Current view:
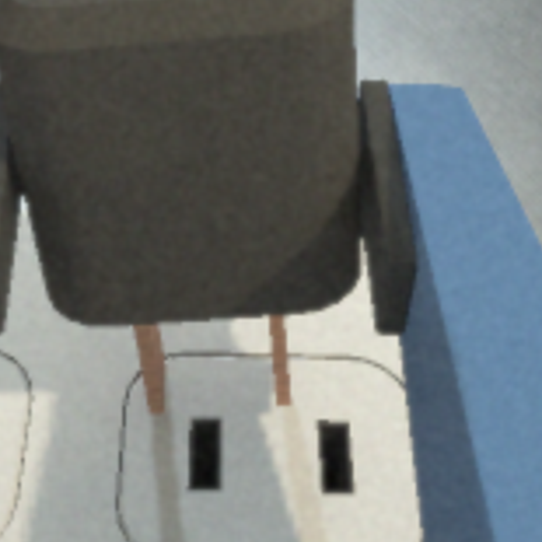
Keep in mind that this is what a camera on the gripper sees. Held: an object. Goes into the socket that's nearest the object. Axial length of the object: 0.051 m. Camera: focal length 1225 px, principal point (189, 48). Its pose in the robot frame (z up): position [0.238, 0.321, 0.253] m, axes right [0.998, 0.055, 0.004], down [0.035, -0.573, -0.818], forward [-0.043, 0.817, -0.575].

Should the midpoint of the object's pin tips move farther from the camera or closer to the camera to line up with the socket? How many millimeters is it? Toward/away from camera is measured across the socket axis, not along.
6.5 mm closer
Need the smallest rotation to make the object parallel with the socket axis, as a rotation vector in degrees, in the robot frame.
[6, 6, 1]
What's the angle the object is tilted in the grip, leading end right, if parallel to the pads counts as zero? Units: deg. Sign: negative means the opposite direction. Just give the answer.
6
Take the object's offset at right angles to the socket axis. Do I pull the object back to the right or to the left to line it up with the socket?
right
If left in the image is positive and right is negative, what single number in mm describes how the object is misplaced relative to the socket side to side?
+5.4 mm
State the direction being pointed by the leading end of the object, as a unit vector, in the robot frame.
[0.10, 0.00, -0.99]
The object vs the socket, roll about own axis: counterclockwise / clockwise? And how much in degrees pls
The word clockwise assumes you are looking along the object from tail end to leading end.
1° counterclockwise
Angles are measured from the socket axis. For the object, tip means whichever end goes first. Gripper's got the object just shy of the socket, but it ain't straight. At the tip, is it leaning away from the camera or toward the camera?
Toward
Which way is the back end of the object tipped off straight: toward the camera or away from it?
The back end is tipped away from the camera.
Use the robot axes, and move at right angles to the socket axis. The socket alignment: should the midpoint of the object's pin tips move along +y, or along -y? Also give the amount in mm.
6.6 mm -y
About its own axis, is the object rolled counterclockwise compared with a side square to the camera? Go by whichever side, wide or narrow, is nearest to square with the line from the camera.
no
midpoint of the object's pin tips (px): (220, 387)
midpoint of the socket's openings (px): (270, 455)
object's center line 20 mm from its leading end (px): (201, 243)
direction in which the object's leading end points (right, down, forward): [0.10, 0.82, 0.56]
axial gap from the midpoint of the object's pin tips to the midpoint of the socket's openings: 1.1 mm
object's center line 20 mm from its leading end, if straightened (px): (224, 259)
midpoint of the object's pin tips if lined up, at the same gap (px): (270, 448)
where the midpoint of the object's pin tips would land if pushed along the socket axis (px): (219, 393)
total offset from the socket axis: 8.5 mm
